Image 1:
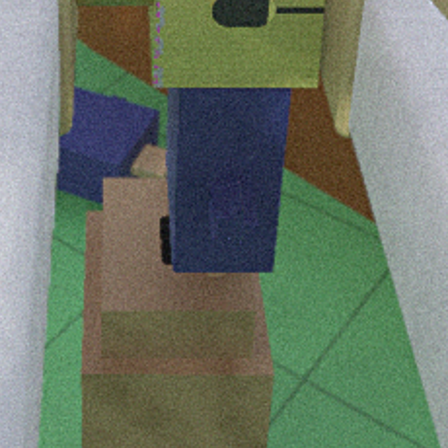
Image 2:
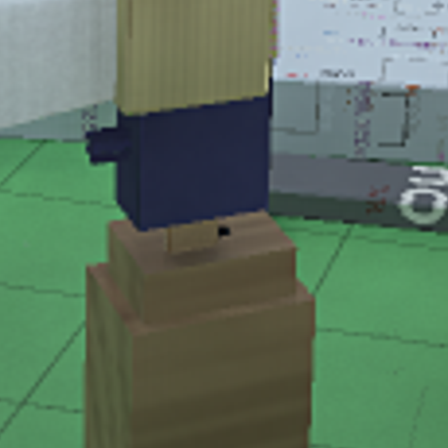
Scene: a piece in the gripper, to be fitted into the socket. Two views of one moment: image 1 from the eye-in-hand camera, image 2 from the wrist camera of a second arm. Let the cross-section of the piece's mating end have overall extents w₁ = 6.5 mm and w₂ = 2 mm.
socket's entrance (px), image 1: (174,239)
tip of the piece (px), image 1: (213,254)
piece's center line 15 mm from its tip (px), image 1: (221,138)
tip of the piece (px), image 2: (190,246)
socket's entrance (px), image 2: (201,234)
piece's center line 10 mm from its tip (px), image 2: (192,171)
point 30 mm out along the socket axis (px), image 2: (208,9)
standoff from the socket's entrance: 0.7 mm
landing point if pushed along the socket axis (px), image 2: (190,251)
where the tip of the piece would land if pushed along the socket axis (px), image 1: (213,259)

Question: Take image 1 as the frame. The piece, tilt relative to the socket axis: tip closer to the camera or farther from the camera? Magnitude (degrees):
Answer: 0°

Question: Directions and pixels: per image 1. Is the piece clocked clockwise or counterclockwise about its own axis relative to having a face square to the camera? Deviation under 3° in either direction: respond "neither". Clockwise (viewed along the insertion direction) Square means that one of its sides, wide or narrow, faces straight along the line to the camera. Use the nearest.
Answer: counterclockwise

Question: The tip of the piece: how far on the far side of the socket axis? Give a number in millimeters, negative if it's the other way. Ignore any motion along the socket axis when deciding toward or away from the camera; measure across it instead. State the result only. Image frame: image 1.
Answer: -2.5

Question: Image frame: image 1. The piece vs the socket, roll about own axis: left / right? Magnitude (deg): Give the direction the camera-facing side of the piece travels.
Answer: 0°
